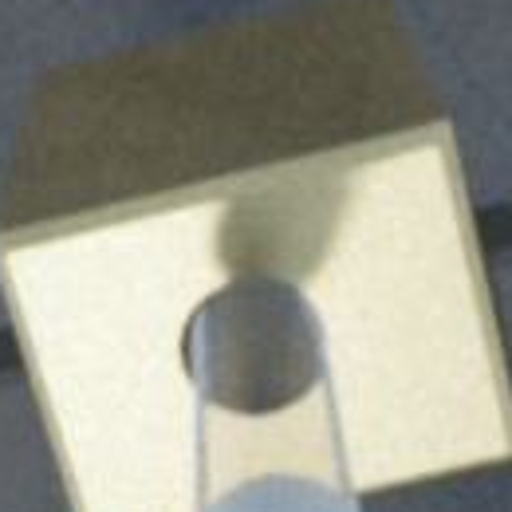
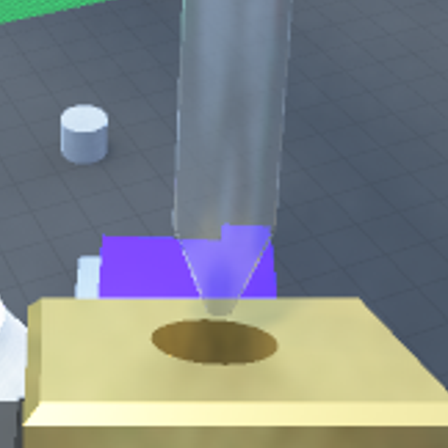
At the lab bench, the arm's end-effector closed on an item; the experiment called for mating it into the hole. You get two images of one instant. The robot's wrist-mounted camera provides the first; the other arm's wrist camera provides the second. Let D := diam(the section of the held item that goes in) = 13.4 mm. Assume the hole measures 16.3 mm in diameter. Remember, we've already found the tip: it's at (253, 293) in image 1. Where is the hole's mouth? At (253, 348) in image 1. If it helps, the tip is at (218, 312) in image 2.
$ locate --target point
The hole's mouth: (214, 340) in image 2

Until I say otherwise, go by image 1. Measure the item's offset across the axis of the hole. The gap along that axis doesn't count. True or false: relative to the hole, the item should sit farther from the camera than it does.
True

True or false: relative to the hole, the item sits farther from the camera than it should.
False
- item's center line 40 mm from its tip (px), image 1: (271, 470)
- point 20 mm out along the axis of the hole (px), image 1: (261, 431)
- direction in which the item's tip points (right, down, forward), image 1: [-0.01, -0.32, 0.95]
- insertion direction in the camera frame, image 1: [-0.01, -0.32, 0.95]
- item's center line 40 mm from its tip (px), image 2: (236, 9)
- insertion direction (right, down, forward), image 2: [0.00, 0.95, 0.30]
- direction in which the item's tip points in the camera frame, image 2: [0.00, 0.95, 0.30]
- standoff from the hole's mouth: 1.6 mm
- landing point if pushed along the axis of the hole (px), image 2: (218, 322)
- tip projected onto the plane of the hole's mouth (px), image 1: (253, 288)
